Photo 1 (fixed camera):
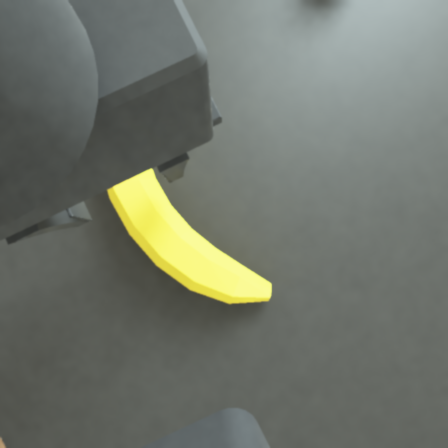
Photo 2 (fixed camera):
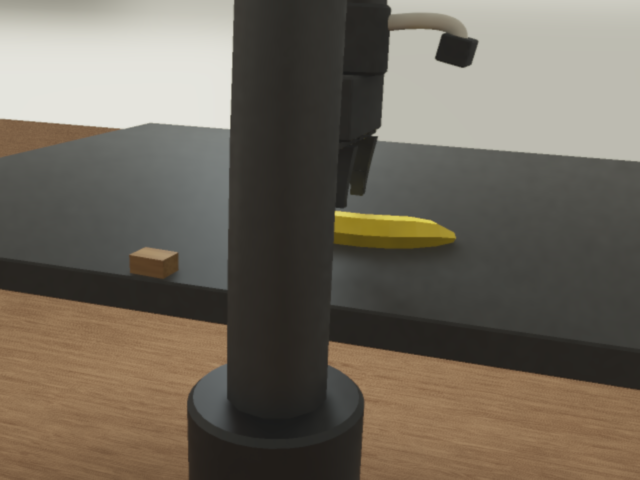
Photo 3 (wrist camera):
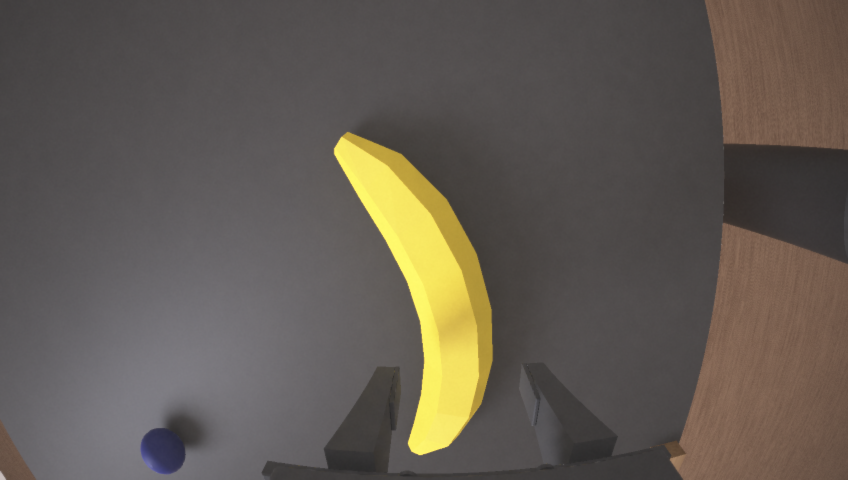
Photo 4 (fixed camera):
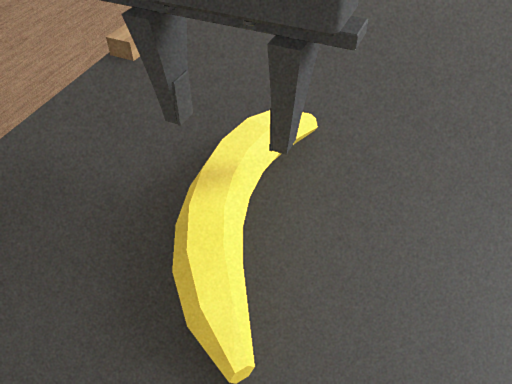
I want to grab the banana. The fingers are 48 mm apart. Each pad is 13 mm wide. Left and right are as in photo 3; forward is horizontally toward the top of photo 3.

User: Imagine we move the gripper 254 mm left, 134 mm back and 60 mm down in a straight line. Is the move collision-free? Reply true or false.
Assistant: false
